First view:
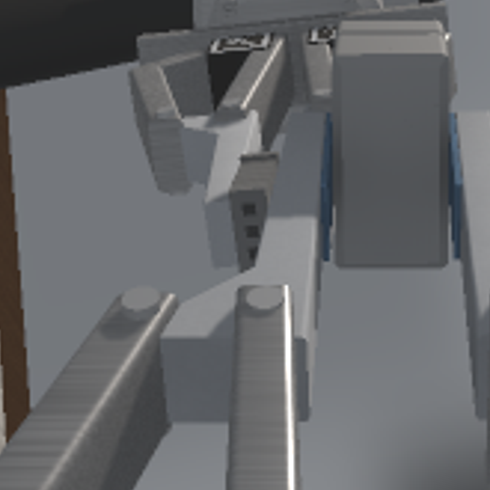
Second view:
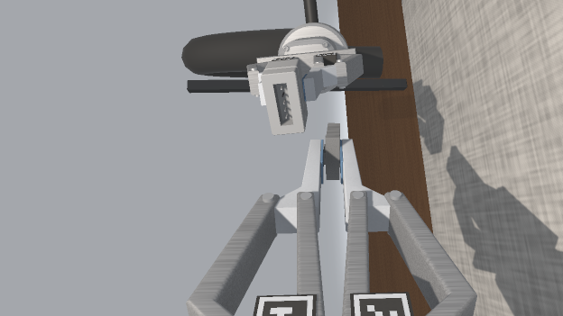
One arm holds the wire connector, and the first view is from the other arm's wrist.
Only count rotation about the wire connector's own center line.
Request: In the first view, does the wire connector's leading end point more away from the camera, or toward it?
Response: Toward

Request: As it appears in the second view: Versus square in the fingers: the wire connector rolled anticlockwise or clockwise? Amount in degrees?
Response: 0°

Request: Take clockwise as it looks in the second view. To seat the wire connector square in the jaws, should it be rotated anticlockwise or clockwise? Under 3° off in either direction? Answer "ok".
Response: ok
